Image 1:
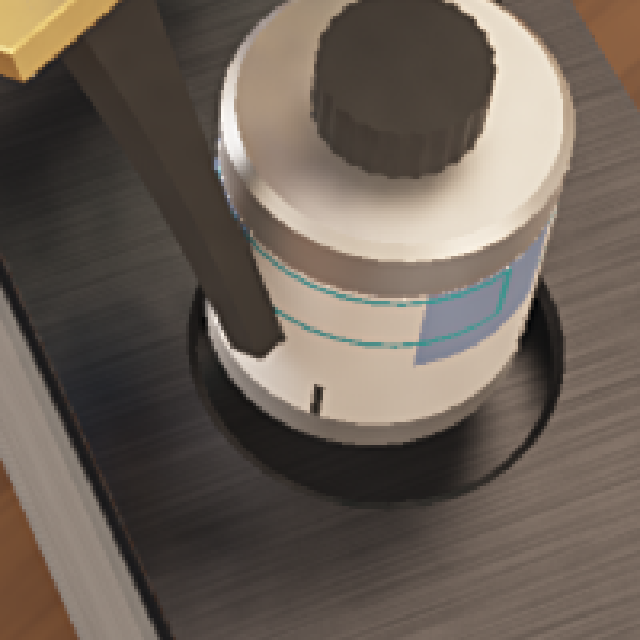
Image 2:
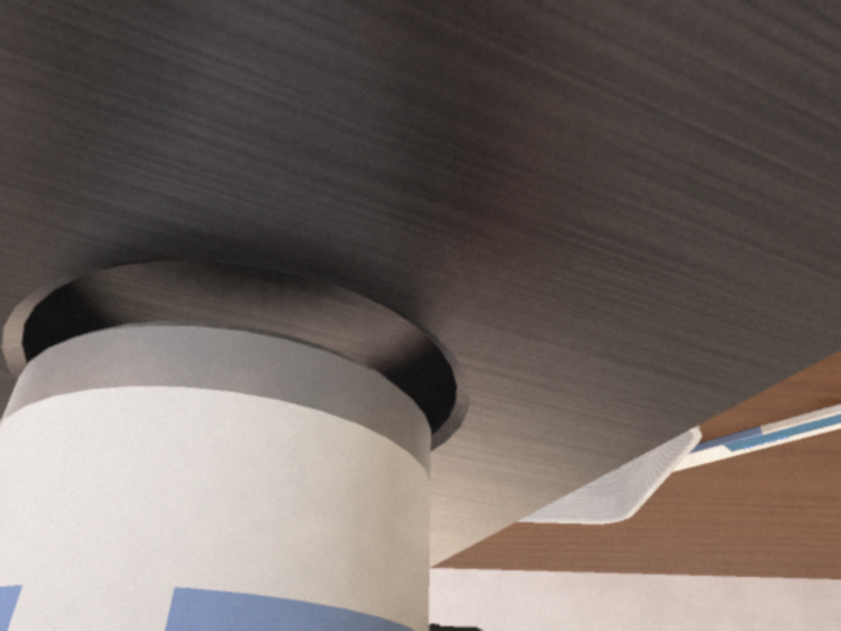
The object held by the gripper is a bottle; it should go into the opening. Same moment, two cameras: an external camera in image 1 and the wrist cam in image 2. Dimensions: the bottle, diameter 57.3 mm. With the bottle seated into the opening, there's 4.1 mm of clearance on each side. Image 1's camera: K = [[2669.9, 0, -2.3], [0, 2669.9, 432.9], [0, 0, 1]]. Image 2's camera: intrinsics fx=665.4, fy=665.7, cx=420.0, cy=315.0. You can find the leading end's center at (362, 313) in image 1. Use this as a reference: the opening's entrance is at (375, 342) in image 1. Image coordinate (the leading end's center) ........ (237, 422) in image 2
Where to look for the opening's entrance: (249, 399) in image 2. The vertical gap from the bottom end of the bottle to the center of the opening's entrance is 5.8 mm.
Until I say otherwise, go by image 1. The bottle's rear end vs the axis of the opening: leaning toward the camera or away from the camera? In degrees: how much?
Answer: 0 degrees
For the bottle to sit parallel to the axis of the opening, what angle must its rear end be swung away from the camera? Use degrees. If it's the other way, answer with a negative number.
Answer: 0
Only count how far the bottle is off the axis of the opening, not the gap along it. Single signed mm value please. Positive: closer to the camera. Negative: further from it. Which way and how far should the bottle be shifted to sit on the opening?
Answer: 2.2
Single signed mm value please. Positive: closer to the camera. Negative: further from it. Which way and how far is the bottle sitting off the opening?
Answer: -2.2
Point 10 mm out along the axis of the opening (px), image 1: (380, 314)
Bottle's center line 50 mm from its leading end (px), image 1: (389, 156)
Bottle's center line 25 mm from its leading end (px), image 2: (202, 603)
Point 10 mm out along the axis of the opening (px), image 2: (238, 459)
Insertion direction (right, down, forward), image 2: [0.02, -0.82, 0.57]
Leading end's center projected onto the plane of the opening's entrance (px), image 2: (244, 387)
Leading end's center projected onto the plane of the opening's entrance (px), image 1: (359, 329)
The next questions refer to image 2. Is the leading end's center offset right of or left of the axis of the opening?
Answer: Left
